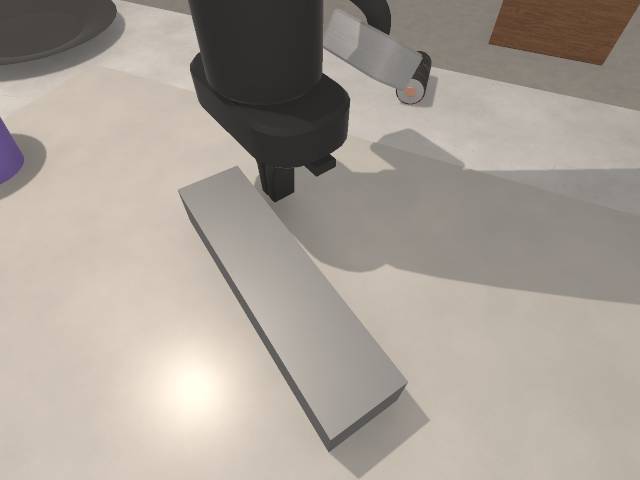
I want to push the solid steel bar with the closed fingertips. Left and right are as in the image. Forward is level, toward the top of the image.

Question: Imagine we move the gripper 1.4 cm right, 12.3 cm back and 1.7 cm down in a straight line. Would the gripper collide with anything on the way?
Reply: Yes.
